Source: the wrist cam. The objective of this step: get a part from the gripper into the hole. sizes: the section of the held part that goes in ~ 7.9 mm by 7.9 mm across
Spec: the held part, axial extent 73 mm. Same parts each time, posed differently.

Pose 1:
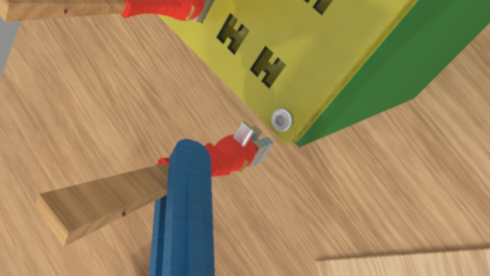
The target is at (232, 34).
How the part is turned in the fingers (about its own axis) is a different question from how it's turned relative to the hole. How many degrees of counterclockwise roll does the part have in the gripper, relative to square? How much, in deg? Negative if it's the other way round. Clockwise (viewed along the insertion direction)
+5
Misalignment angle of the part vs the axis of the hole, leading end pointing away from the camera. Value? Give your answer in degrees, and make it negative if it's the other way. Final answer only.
0
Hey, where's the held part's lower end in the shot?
(259, 143)
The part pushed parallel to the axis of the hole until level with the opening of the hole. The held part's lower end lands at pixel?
(263, 142)
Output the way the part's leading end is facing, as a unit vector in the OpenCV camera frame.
[0.67, -0.26, 0.69]
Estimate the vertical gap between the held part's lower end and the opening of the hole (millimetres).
2.7 mm

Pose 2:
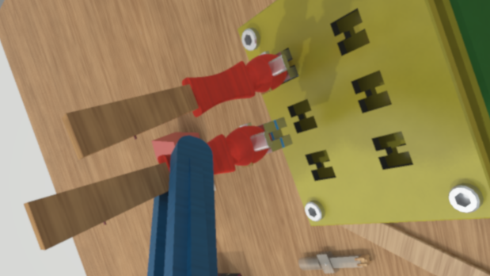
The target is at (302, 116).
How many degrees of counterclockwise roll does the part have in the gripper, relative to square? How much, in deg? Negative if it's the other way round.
-30
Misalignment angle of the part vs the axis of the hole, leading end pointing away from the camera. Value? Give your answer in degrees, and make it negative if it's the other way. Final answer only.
+3
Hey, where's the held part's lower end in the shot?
(279, 133)
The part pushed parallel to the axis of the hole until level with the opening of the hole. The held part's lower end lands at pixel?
(304, 122)
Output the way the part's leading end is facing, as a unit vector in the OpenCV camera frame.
[0.81, -0.32, 0.50]
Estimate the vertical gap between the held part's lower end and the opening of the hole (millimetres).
10.4 mm

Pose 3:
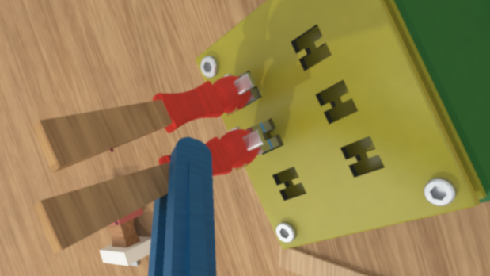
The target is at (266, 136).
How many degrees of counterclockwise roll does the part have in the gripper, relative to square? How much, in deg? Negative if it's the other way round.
-23
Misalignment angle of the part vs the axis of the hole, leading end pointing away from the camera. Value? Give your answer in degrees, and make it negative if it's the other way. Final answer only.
0
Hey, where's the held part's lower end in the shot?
(264, 137)
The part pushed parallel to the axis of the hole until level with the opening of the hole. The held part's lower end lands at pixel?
(267, 136)
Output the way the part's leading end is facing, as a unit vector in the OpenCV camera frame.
[0.71, -0.30, 0.64]
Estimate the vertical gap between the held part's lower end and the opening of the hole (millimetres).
1.7 mm

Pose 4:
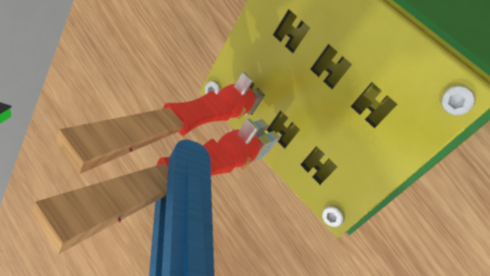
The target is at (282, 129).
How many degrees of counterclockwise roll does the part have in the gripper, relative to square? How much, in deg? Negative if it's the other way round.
0
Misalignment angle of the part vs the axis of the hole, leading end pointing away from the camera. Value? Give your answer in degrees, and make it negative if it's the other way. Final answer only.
0
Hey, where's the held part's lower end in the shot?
(265, 137)
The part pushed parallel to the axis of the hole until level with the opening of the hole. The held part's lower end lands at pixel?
(282, 129)
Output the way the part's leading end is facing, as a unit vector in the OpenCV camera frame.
[0.71, -0.31, 0.63]
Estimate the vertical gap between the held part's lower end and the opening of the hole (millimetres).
9.3 mm

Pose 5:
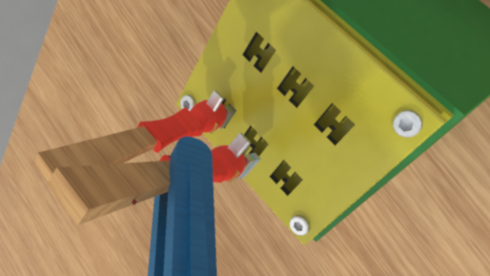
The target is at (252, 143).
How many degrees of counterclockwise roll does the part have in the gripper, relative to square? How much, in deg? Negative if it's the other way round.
0
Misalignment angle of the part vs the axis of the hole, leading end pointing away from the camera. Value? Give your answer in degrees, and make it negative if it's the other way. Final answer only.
+15
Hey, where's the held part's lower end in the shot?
(245, 159)
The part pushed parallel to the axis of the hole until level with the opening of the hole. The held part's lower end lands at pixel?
(261, 150)
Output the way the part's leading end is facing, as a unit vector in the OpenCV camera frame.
[0.57, -0.13, 0.81]
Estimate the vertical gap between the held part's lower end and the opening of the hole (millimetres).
9.0 mm
